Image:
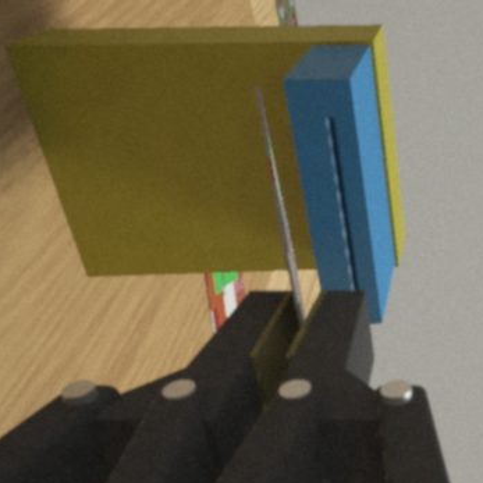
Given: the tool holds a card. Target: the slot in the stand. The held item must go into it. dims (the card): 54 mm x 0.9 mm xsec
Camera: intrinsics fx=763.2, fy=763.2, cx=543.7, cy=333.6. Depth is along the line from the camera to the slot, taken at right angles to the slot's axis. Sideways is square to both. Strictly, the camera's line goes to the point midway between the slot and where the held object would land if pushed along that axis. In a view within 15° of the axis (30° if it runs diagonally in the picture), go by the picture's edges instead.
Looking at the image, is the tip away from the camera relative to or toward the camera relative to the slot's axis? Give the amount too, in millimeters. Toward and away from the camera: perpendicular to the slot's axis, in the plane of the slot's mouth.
1.0 mm toward
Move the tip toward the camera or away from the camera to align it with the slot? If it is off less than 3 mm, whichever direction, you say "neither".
neither
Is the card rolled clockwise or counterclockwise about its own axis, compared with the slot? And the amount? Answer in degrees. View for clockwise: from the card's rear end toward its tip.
0°
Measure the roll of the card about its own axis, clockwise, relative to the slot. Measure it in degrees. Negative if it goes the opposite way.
0
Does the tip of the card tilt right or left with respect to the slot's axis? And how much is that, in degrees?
16° left
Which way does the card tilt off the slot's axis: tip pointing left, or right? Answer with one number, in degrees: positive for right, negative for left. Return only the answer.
-16
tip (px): [277, 184]
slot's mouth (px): [344, 212]
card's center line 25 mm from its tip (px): [285, 226]
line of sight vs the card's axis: 25°
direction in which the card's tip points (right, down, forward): [-0.34, -0.57, 0.75]
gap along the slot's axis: 5.4 mm
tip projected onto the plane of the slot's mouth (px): [281, 177]
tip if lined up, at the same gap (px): [341, 220]
